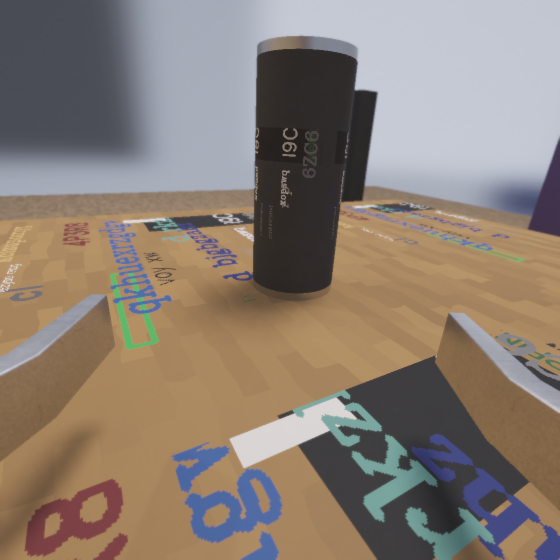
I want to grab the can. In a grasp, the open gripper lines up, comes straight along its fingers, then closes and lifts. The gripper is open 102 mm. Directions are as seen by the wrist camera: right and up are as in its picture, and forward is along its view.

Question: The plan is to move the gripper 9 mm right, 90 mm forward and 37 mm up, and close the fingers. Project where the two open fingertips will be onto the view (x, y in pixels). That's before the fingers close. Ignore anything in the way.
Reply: (204, 237) and (381, 247)

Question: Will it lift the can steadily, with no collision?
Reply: No
